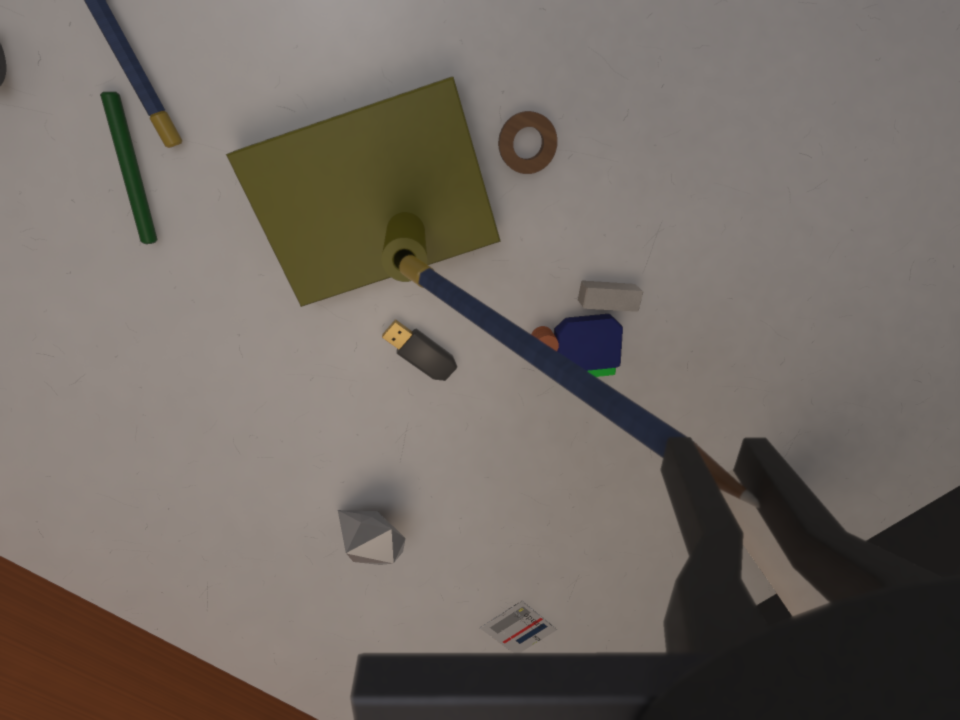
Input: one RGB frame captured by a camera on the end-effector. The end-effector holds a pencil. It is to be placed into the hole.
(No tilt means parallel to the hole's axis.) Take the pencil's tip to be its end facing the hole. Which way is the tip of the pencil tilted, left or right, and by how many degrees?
Left, 30 degrees

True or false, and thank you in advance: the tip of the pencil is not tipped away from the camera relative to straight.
True

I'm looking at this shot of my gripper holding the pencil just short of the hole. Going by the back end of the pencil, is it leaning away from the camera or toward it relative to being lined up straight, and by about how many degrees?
Away from the camera, 3°

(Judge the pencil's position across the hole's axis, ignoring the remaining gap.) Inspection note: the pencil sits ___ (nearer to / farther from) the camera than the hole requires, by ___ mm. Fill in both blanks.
Nearer to, 2.6 mm

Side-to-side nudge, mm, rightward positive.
-1.2 mm

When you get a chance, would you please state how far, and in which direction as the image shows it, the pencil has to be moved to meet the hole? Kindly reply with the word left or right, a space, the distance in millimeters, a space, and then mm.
left 1.2 mm

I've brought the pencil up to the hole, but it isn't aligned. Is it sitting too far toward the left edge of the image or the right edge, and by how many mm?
The right edge, 1.2 mm
